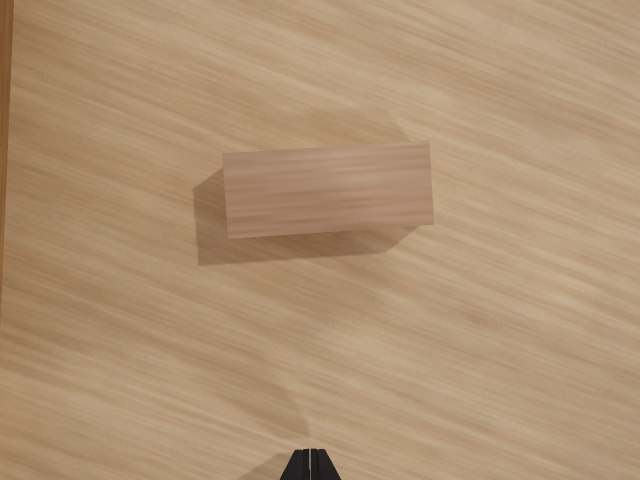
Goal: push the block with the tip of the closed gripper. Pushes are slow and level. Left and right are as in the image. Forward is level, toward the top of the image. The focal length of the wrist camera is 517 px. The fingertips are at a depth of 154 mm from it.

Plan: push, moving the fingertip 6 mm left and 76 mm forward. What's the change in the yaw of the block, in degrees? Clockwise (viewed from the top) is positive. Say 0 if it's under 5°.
19
